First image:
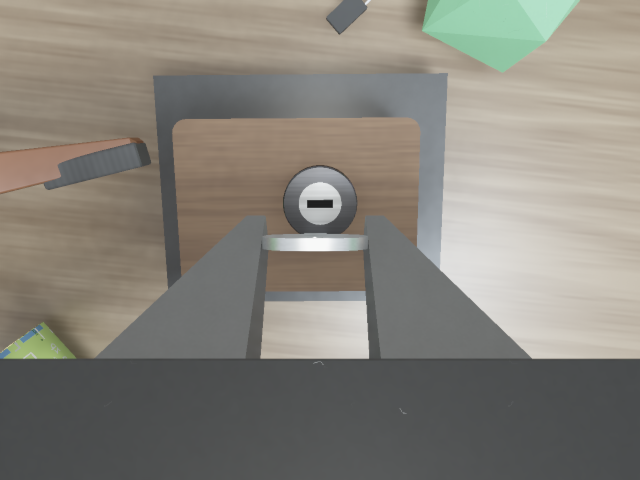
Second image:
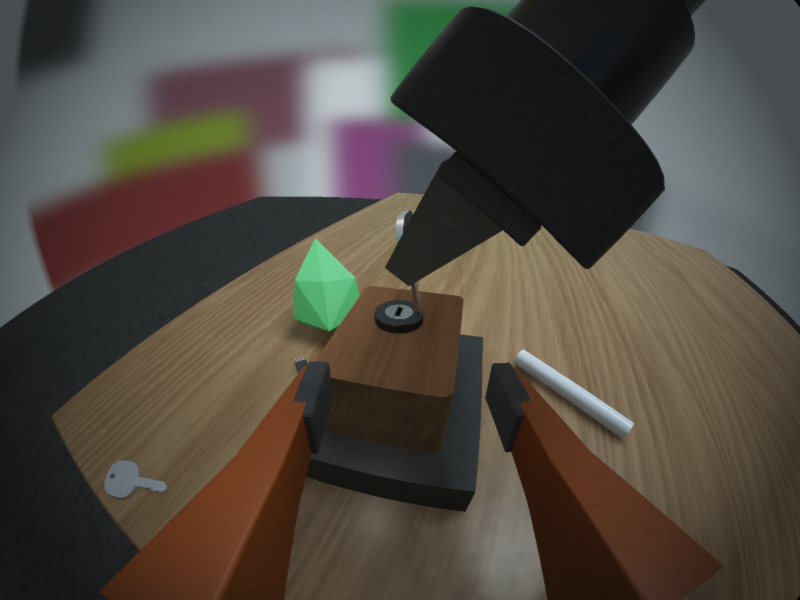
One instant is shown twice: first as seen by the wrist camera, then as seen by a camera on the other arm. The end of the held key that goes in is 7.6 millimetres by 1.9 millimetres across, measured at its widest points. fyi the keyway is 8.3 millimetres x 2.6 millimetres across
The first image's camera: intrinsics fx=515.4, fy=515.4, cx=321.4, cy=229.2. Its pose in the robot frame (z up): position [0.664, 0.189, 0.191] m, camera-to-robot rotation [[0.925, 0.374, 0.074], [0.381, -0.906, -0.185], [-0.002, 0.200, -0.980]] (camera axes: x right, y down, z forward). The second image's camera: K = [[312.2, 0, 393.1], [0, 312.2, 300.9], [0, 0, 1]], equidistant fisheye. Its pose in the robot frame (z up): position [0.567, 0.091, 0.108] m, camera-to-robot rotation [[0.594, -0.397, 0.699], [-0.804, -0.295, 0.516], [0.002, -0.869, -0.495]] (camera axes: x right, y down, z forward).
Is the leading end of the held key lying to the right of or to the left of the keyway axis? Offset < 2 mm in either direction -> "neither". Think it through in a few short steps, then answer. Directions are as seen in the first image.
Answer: Tip at [316, 235], keyway at [320, 203]
Gap along the axis ≈ 1.2 mm
Pushed straight in, it lands at [316, 235]
Its miss has a component of 3.4 px to the left
Scale that way ≈ 3.12 px/mm
Offset = 3.4 / 3.12 = 1.1 mm
Answer: neither
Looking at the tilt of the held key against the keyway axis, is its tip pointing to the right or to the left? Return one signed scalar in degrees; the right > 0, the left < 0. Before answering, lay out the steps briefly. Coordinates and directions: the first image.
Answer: Tip at [316, 235]
30 mm back along its center line: [315, 240]
If it were straight, that would be at [315, 259]
The difference has a component of 0.2 px to the right
At about 3.81 px/mm, that's 0.2 / 3.81 = 0.1 mm
Its rear end leans asin(0.1 / 30) = 0° that way
Answer: 0
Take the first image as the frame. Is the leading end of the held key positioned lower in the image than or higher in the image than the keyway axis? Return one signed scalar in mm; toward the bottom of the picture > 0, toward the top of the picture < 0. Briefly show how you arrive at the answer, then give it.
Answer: Tip at [316, 235], keyway at [320, 203]
Gap along the axis ≈ 1.2 mm
Pushed straight in, it lands at [316, 235]
Its miss has a component of 31.2 px toward the bottom of the picture
Scale that way ≈ 3.07 px/mm
Offset = 31.2 / 3.07 = 10.2 mm
Answer: 10.2
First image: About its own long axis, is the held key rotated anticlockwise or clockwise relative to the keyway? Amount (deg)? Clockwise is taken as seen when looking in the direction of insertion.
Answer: 0°
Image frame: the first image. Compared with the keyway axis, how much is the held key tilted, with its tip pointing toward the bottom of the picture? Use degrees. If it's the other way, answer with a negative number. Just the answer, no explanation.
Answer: 10
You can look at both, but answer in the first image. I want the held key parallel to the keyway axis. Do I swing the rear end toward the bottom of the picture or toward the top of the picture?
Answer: Down
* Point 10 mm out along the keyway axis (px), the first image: [319, 208]
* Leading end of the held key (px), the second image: [419, 313]
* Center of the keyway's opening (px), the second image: [398, 311]
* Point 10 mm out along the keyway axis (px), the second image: [399, 293]
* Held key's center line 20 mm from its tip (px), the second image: [413, 274]
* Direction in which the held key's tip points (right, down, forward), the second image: [0.16, 0.88, 0.45]
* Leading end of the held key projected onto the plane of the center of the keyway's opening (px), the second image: [419, 315]
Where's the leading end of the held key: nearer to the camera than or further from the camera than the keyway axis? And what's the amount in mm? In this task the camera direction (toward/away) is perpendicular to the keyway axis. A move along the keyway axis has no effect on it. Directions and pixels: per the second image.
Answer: 3.0 mm nearer
